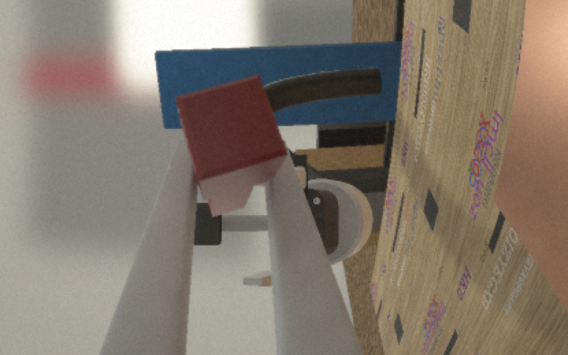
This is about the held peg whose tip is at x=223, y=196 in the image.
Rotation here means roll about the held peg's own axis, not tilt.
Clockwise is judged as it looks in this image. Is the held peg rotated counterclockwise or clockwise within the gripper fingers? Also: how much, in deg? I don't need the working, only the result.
counterclockwise, 17°
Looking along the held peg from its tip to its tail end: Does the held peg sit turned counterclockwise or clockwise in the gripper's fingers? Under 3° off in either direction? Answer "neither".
clockwise
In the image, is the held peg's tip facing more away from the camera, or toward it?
away
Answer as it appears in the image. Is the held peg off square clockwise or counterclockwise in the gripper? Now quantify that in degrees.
counterclockwise, 17°
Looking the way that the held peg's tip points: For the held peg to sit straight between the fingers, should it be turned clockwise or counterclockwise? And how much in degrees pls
clockwise, 17°
